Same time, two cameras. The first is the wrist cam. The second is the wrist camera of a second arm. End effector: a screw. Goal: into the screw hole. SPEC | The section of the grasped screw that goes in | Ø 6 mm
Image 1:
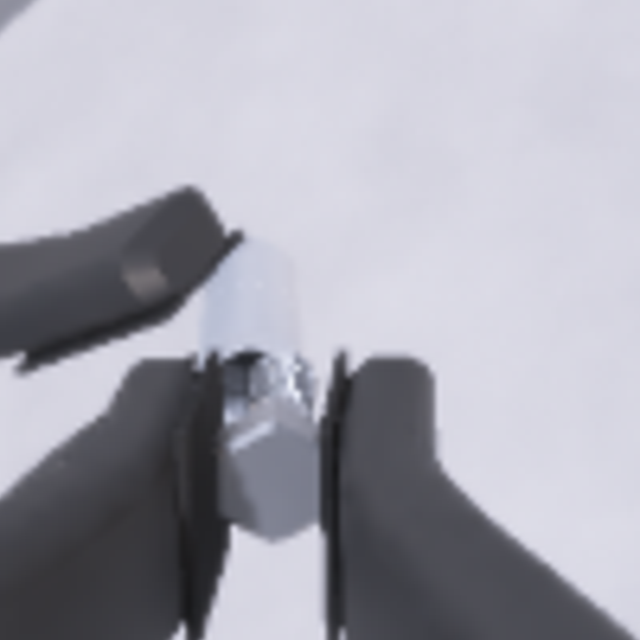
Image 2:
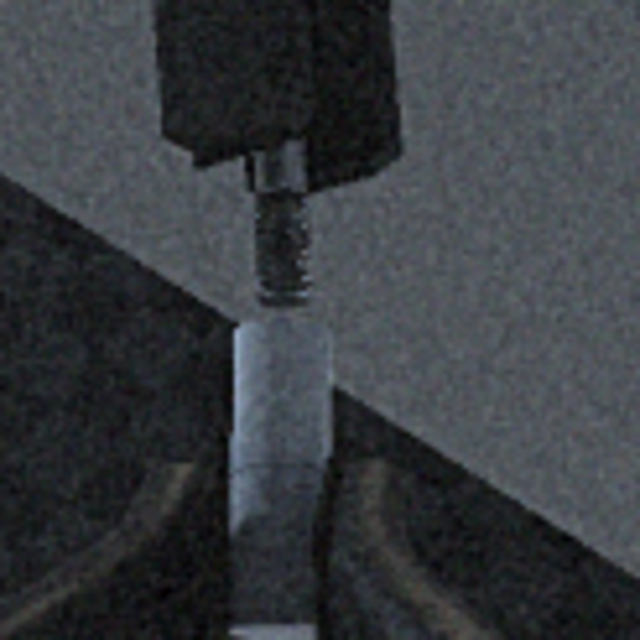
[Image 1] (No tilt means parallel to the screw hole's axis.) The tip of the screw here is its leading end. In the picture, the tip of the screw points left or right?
right
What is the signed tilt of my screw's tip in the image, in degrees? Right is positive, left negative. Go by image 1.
2.7°
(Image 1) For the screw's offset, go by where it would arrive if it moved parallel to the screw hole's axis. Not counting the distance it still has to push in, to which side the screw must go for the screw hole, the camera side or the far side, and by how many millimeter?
To the far side, 1.9 mm.
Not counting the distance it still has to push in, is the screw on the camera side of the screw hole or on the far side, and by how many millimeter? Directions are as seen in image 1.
On the camera side, 1.9 mm.
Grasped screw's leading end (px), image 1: (283, 381)
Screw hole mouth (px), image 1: (251, 384)
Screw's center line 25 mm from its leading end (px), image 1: (273, 481)
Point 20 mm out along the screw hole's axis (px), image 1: (252, 464)
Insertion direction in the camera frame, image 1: [-0.06, -0.36, 0.93]
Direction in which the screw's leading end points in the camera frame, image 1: [-0.01, -0.35, 0.94]
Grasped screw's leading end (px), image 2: (284, 301)
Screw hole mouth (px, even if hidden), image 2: (283, 333)
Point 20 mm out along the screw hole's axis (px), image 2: (285, 156)
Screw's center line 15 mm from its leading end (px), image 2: (280, 169)
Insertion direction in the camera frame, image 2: [0.00, 0.98, -0.20]
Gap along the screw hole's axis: 4.8 mm
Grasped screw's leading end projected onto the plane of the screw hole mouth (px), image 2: (283, 344)
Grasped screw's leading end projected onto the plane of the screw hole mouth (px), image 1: (282, 363)
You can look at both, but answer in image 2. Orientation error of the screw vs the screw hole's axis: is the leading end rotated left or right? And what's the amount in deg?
Right, 2.2 degrees
